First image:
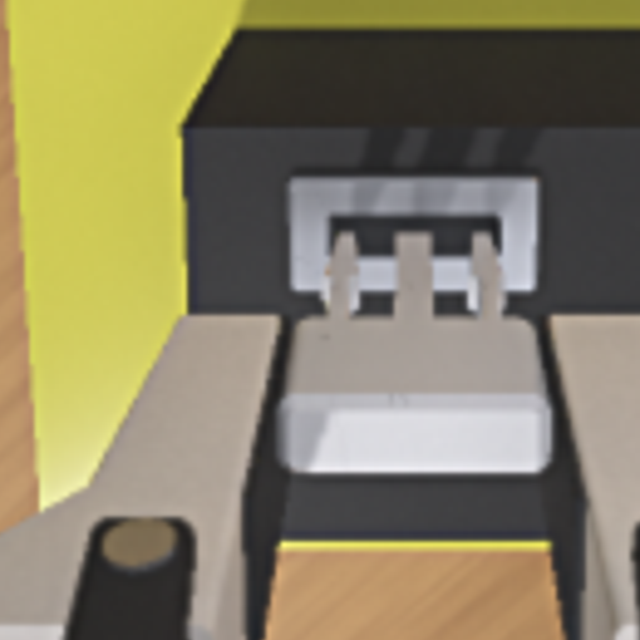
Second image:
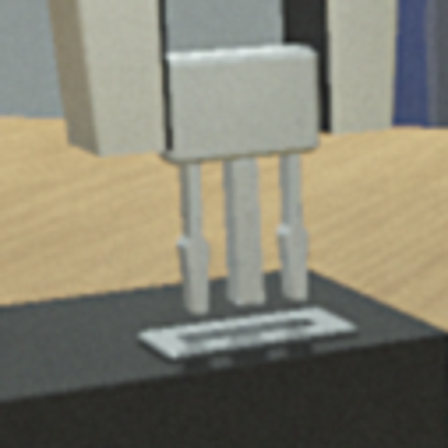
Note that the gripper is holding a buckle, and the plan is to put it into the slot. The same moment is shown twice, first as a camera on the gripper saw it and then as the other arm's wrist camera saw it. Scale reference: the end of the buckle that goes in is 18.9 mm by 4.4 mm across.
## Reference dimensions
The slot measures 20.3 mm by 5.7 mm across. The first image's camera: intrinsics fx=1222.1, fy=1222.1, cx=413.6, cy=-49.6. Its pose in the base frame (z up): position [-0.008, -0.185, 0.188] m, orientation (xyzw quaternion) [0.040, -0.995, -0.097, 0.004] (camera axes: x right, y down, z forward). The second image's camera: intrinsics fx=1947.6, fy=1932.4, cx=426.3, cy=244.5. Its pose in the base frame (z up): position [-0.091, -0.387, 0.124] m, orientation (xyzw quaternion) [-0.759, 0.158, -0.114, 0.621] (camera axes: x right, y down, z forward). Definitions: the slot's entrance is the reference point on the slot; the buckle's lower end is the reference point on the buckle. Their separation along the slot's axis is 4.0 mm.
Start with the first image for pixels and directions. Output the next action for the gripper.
It's lined up and straight, so guide it straight in.
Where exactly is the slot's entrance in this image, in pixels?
(414, 236)
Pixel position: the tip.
(414, 251)
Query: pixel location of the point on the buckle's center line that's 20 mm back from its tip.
(414, 341)
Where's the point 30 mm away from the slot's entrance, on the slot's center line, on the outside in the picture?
(414, 374)
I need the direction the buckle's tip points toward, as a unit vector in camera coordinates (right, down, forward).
[0.00, -0.19, 0.98]
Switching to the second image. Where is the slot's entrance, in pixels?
(247, 329)
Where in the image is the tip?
(246, 303)
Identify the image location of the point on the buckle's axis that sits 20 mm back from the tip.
(240, 166)
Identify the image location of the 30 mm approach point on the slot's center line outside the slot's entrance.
(238, 124)
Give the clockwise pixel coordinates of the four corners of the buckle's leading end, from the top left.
(184, 307), (294, 292), (306, 298), (195, 313)
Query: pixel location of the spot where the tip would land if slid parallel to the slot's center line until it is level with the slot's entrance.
(247, 329)
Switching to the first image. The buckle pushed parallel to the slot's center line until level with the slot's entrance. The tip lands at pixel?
(414, 236)
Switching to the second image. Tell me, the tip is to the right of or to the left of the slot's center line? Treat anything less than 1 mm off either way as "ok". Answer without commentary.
ok
